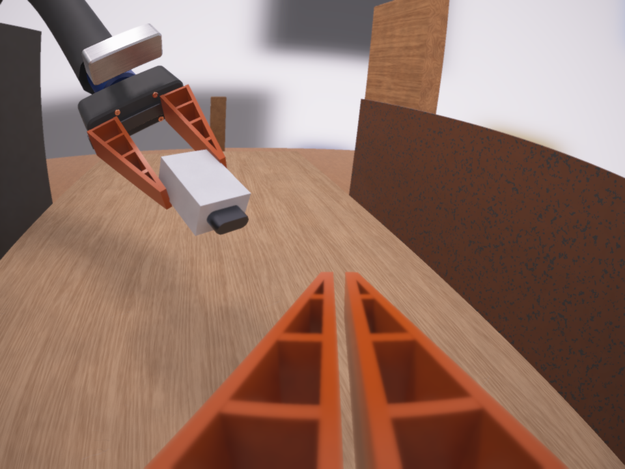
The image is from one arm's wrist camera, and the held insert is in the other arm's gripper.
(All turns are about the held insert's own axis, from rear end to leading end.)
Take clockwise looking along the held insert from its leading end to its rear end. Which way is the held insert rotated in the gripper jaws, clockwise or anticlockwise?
clockwise
